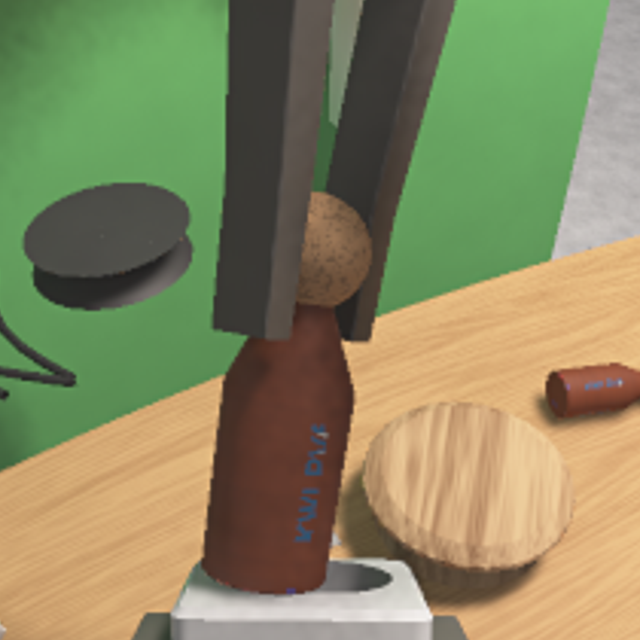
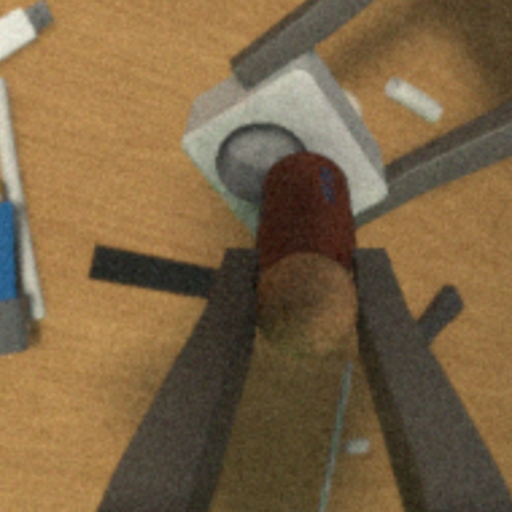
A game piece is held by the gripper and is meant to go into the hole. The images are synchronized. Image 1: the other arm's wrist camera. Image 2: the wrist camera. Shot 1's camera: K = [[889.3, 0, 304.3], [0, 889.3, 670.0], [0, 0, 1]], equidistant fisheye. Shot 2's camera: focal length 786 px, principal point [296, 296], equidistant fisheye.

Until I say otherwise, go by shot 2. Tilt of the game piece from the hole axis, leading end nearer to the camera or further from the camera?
further
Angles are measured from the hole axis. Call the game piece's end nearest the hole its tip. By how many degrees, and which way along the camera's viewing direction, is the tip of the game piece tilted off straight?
8.8° away from the camera
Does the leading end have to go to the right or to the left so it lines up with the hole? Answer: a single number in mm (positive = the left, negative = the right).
12.6
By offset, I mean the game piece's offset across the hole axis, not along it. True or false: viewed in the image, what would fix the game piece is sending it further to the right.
False
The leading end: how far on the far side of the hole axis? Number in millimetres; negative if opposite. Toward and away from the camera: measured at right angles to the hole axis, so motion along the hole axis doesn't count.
7.5
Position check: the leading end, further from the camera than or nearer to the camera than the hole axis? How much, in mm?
7.5 mm further
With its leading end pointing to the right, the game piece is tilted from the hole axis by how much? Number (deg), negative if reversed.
0.5
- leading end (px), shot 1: [263, 572]
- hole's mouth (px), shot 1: [328, 576]
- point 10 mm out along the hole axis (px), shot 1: [329, 529]
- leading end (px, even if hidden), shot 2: [305, 192]
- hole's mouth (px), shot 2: [262, 164]
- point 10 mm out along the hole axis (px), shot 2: [261, 181]
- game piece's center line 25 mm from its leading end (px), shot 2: [305, 228]
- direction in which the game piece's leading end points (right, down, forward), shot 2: [0.01, -0.50, 0.87]
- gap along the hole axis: 2.0 mm
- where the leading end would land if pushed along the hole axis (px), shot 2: [305, 188]
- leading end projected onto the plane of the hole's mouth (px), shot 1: [263, 582]
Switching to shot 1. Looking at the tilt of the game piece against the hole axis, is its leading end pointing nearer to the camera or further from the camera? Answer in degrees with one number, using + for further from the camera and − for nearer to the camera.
4.7
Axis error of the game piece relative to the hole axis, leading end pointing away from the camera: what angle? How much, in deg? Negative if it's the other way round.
4.7
